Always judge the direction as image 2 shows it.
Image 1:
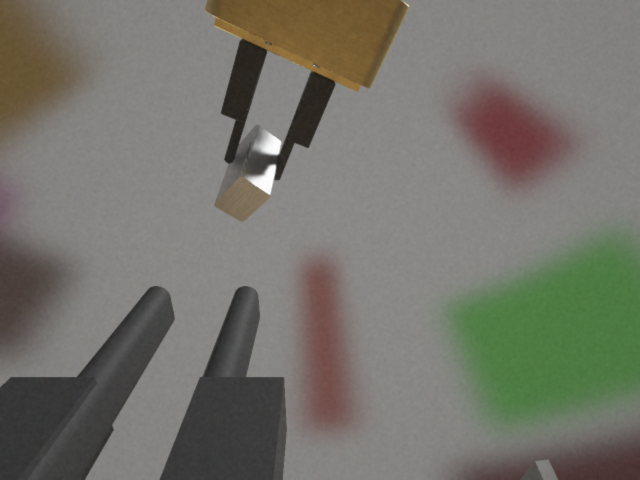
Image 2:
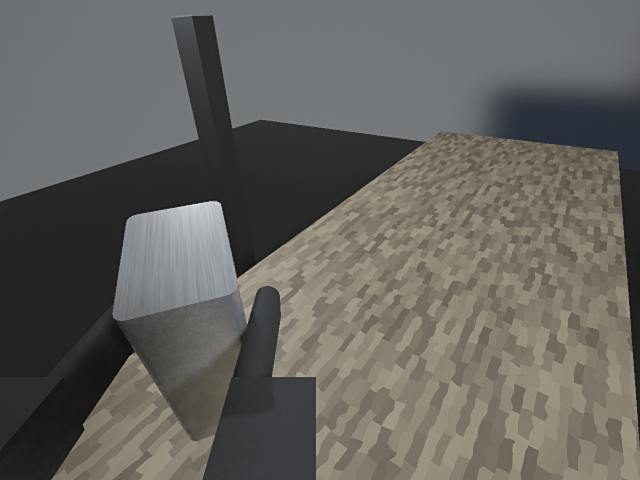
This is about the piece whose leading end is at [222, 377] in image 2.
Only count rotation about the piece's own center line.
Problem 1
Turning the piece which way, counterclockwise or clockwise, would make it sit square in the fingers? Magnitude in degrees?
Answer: Clockwise, 19 degrees
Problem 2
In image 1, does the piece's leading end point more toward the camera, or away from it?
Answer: Toward
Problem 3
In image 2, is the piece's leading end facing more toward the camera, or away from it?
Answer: Away
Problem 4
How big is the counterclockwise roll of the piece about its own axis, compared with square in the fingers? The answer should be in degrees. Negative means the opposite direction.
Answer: +19
